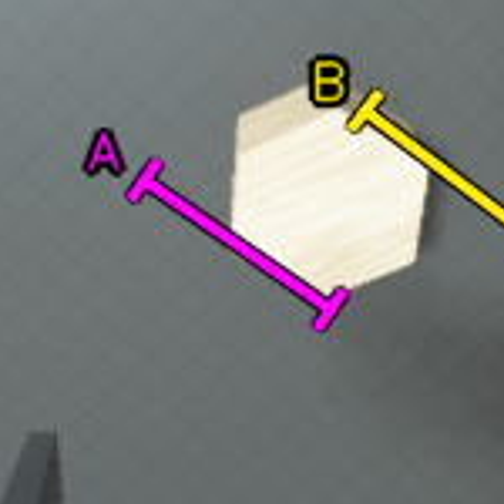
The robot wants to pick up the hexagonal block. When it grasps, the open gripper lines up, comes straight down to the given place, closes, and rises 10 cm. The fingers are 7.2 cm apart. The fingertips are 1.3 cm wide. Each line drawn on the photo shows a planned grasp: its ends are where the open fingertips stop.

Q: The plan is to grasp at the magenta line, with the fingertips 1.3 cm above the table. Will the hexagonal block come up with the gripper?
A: No
